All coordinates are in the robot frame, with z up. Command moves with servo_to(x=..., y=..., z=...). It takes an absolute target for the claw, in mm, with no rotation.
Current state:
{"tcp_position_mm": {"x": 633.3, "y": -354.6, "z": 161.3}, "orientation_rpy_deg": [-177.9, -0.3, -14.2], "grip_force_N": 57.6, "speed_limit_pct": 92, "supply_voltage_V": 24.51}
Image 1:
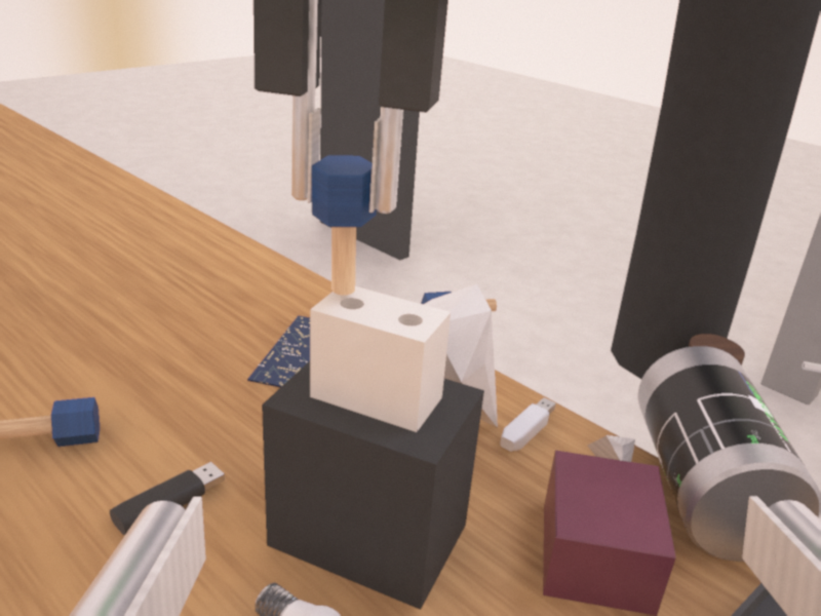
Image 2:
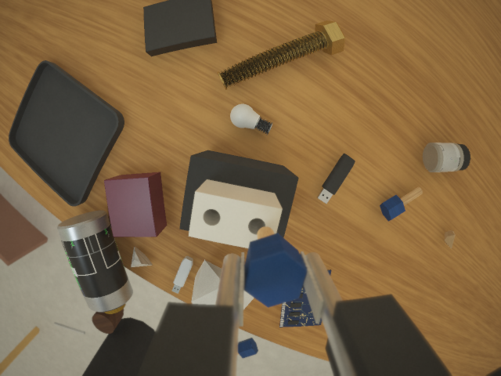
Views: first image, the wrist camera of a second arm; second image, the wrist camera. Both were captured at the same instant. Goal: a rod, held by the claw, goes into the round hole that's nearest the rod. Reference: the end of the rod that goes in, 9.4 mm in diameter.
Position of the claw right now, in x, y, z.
{"x": 633.3, "y": -354.6, "z": 161.3}

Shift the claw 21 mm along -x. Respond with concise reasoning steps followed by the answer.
Now at {"x": 633.3, "y": -354.6, "z": 161.3}
Move by {"x": -21.0, "y": 0.0, "z": 0.0}
x: 633.3 - 21.0 = 612.3
y: -354.6 + 0.0 = -354.6
z: 161.3 + 0.0 = 161.3
Answer: servo_to(x=612.3, y=-354.6, z=161.3)
